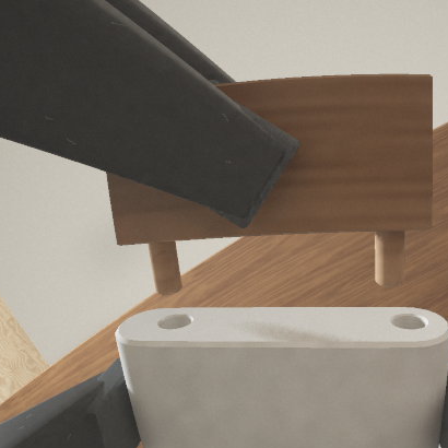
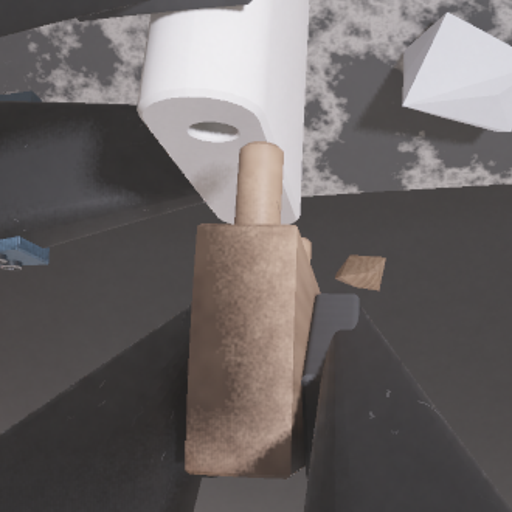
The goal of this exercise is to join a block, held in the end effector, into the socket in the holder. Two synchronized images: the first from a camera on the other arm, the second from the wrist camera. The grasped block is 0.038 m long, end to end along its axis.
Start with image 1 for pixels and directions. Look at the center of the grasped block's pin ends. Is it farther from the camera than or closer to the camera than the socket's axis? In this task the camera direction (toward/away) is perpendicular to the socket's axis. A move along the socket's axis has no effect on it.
Farther
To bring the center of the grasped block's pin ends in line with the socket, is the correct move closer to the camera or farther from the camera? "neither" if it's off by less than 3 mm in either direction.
Closer
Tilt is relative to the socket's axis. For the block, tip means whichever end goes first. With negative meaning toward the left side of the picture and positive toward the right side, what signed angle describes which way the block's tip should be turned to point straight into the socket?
-2°
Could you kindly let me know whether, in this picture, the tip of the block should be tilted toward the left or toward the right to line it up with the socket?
The tip should be tilted toward the left.
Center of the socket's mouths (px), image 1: [288, 321]
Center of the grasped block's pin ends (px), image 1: [275, 286]
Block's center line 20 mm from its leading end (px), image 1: [267, 182]
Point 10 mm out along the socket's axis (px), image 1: [286, 268]
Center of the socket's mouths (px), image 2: [241, 183]
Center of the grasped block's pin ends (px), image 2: [282, 202]
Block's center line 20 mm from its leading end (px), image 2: [276, 335]
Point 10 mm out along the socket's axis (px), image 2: [238, 245]
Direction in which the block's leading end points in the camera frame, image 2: [0.01, -0.96, 0.27]
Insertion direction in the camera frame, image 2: [0.01, -0.97, 0.24]
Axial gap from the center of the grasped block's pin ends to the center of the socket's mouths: 4 mm
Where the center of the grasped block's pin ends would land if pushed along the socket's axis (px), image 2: [283, 177]
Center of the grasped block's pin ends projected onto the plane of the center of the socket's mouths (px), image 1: [277, 306]
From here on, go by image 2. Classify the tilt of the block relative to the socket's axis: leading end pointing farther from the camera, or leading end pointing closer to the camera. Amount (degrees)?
2° farther
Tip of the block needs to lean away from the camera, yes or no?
No
